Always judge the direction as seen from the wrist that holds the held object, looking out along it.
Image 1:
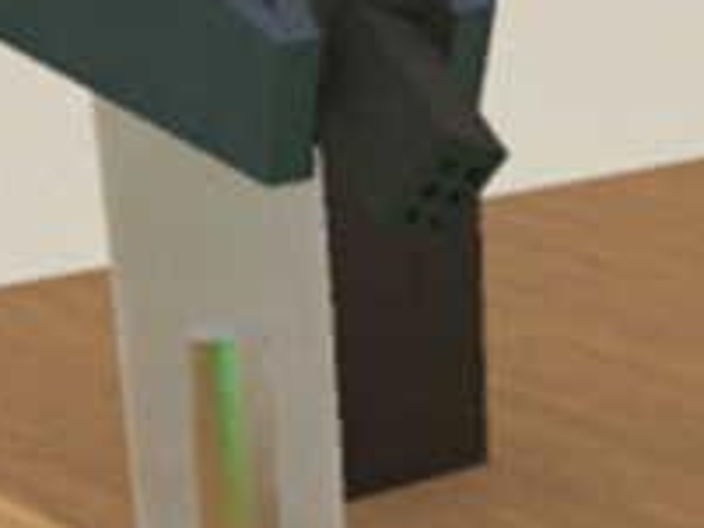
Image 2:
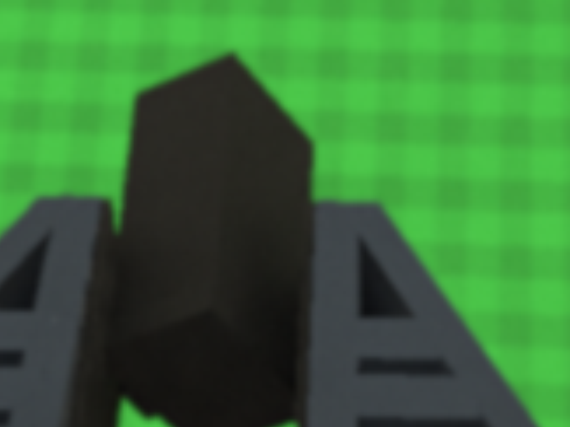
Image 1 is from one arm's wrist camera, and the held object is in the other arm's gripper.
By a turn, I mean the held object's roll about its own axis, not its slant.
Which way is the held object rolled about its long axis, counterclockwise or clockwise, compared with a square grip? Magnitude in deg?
32 degrees counterclockwise
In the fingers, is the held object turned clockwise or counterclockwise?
counterclockwise
